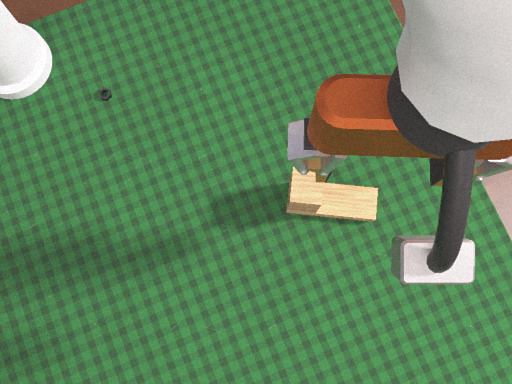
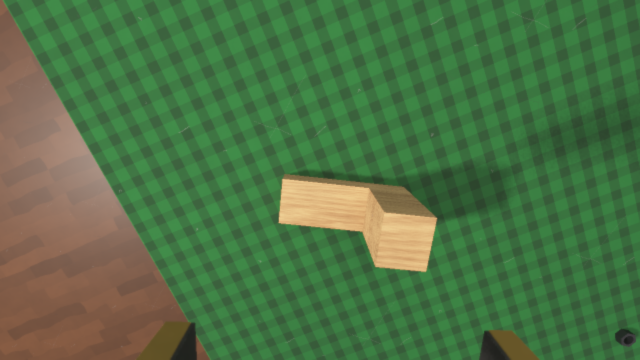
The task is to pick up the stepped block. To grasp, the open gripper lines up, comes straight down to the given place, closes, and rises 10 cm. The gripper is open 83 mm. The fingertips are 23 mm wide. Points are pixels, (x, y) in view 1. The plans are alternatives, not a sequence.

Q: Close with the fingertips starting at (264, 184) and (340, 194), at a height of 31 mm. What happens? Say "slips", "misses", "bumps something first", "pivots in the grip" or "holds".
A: holds

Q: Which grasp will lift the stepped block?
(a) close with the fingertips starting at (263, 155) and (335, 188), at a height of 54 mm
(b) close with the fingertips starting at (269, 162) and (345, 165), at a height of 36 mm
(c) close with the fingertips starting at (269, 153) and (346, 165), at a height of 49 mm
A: (a)

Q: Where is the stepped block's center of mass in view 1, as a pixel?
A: (318, 195)

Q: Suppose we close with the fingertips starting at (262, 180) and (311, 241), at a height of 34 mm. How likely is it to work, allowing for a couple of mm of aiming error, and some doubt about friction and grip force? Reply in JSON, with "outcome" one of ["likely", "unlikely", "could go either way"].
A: {"outcome": "unlikely"}

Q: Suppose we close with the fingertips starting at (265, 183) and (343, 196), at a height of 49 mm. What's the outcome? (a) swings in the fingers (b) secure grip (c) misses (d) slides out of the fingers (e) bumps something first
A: b

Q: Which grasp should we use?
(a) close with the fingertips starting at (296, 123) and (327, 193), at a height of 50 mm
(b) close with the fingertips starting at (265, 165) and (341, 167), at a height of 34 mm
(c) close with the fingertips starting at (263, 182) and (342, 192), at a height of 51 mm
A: (c)

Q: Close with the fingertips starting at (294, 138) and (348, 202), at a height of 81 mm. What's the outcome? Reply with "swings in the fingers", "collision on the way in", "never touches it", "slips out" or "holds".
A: never touches it

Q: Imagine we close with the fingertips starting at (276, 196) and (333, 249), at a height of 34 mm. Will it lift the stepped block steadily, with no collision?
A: No.
